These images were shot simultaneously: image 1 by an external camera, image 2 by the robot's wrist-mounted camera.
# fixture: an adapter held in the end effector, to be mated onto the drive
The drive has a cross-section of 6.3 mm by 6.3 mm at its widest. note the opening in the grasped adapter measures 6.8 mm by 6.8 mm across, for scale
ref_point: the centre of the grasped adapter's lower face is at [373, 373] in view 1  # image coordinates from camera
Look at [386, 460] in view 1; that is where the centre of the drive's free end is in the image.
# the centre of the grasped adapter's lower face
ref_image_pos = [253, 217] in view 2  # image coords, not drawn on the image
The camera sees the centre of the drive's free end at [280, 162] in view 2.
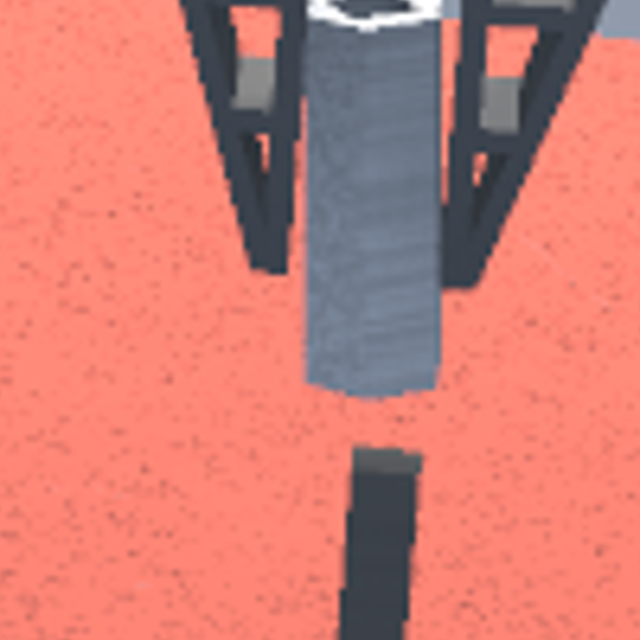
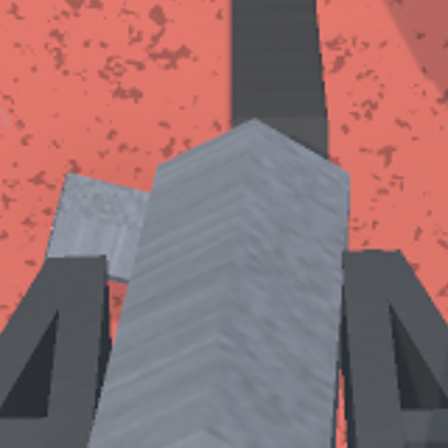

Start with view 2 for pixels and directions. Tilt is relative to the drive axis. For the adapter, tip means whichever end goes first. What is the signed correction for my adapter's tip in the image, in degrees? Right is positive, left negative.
-5°

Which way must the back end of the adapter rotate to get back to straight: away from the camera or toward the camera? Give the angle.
Toward the camera, 3°

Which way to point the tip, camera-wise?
Away from the camera.

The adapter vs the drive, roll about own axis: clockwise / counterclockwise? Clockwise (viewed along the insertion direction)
Counterclockwise

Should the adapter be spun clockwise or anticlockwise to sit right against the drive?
clockwise

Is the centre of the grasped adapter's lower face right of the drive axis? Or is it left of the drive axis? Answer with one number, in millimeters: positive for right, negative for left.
-2

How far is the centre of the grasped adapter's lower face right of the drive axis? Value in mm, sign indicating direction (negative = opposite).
-2
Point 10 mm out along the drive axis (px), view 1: [395, 358]
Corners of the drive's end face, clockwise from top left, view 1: [352, 444], [421, 451], [420, 475], [350, 468]
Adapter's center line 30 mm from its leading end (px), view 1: [372, 66]
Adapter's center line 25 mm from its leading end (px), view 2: [219, 433]
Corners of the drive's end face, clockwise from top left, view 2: [230, 118], [328, 116], [329, 207], [232, 209]
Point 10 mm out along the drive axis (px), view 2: [283, 224]
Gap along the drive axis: 8 mm
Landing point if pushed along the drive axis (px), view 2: [252, 166]
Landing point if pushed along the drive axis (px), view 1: [366, 458]
